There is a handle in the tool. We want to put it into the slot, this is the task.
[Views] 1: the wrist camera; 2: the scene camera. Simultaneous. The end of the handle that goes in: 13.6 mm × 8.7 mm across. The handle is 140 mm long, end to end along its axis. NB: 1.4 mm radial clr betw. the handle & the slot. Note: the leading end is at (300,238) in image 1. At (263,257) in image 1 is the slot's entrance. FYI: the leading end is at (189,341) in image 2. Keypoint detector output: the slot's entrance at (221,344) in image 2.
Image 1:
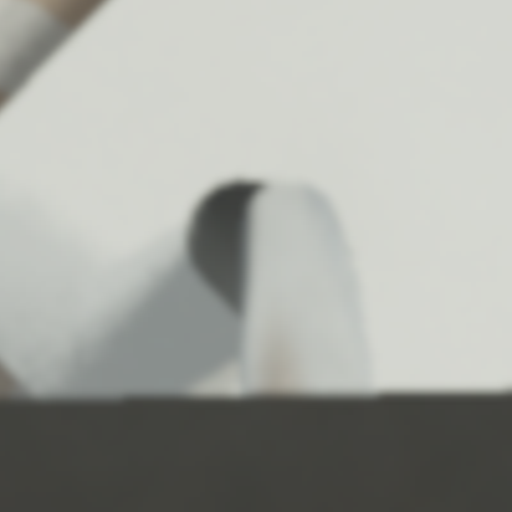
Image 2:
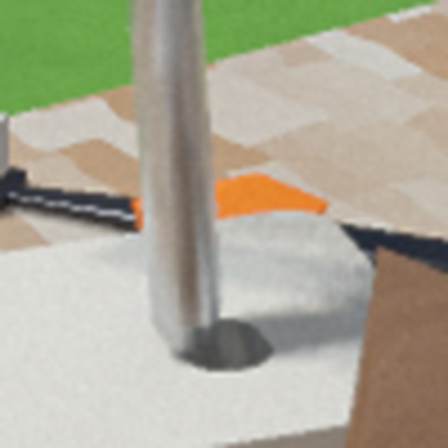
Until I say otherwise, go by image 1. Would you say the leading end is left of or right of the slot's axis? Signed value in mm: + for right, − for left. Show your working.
Leading end at (300,238), slot at (263,257)
Gap along the axis ≈ 0.6 mm
Pushed straight in, it lands at (300,237)
Its miss has a component of 37.2 px right
Scale that way ≈ 10.7 px/mm
Offset = 37.2 / 10.7 = 3.5 mm
Answer: +3.5
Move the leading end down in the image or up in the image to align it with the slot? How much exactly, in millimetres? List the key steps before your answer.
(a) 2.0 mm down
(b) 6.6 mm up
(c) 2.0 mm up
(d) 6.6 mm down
Leading end at (300,238), slot at (263,257)
Gap along the axis ≈ 0.6 mm
Pushed straight in, it lands at (300,237)
Its miss has a component of 20.8 px up in the image
Scale that way ≈ 10.51 px/mm
Offset = 20.8 / 10.51 = 2.0 mm
Answer: a
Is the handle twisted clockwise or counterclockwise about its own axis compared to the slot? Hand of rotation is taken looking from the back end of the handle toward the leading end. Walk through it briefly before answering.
Across its leading end, its midline runs from (274,248) to (326,228)
Matched to the slot, that would run from (280,257) to (320,219)
So it's rolled about 23° clockwise
Answer: Clockwise
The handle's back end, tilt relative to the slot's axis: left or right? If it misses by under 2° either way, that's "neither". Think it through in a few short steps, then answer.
Leading end at (300,238)
30 mm back along its center line: (308,350)
If it were straight, that would be at (273,321)
The difference has a component of 34.8 px right
At about 12.57 px/mm, that's 34.8 / 12.57 = 2.8 mm
Its back end leans asin(2.8 / 30) = 5° that way, so its leading end points left
Answer: Right
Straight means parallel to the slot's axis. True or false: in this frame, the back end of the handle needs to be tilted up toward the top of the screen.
True
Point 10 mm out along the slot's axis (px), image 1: (253,282)
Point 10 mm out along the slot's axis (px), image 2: (219,270)
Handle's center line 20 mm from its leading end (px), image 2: (177,188)
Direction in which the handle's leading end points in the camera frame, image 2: [0.06, 0.98, 0.17]
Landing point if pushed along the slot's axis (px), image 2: (189,346)
